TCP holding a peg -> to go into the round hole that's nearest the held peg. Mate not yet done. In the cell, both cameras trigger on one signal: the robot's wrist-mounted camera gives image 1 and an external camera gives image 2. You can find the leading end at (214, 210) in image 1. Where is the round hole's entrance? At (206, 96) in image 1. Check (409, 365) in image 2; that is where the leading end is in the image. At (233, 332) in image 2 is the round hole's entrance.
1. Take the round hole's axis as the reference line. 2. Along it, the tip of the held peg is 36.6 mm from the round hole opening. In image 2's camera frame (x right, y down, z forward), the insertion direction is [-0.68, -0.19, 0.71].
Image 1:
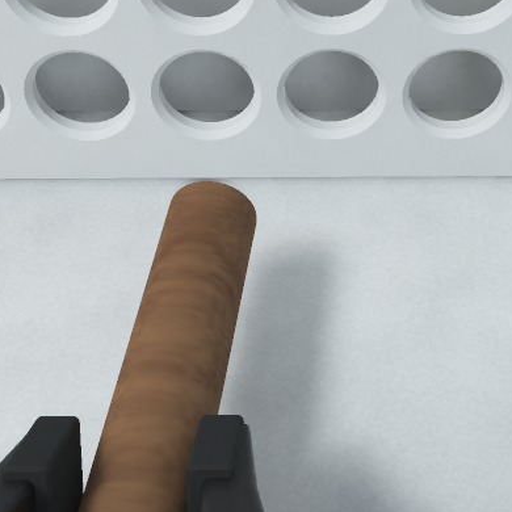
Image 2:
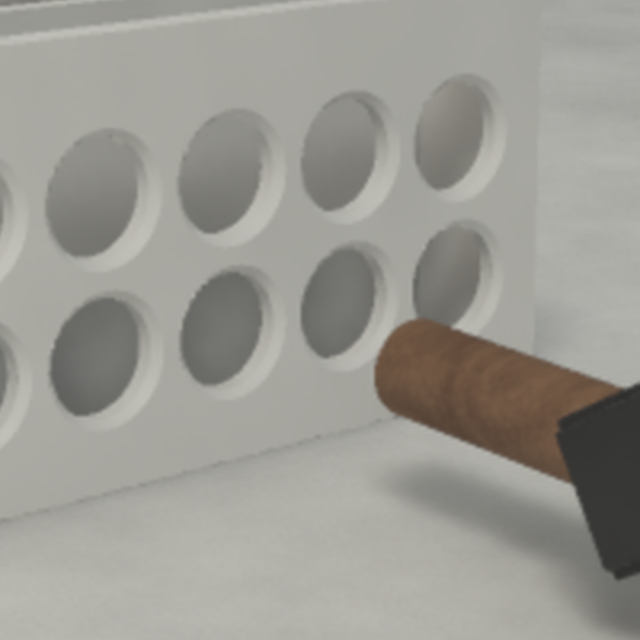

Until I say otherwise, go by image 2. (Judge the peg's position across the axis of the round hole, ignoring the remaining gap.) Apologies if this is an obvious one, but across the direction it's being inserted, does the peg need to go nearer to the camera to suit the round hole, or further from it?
nearer

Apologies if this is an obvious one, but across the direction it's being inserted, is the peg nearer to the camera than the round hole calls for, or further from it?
further

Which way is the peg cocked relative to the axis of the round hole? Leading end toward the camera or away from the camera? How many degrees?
away, 5 deg

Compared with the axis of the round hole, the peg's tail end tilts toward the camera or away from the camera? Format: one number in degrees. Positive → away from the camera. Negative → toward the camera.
-5

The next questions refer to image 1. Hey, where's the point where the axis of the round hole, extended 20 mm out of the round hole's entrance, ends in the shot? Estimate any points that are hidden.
(197, 157)

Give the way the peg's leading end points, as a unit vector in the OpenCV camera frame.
[0.08, -0.67, 0.74]

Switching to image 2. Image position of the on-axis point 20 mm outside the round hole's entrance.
(315, 358)

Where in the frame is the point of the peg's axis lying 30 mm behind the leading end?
(537, 413)

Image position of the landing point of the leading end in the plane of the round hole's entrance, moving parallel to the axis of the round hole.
(254, 319)

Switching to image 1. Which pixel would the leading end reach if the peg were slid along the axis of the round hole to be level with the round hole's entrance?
(227, 90)

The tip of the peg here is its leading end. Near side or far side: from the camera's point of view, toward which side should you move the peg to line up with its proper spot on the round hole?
Far side

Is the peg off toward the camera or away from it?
toward

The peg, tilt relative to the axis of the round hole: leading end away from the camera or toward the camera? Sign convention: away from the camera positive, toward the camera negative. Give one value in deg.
-1

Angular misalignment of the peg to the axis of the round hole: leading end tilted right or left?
right
